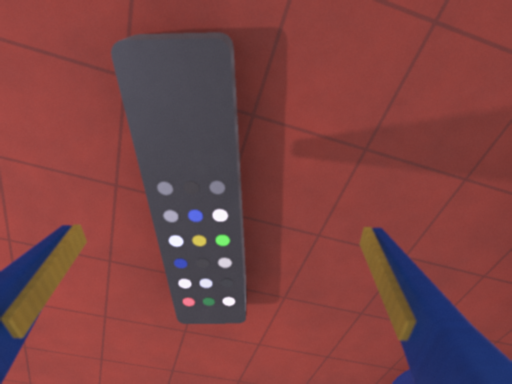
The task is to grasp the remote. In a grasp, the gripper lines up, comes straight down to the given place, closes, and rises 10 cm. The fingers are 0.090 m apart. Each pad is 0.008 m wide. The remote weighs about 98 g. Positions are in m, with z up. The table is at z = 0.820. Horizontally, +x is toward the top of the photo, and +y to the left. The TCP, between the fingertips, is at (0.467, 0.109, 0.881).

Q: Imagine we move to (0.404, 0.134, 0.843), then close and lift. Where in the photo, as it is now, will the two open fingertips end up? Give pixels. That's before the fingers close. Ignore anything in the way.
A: (104, 276) and (272, 278)

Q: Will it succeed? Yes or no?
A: No

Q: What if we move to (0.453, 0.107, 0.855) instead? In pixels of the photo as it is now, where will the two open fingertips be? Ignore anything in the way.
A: (127, 218) and (341, 220)

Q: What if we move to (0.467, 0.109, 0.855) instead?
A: (114, 189) and (342, 191)
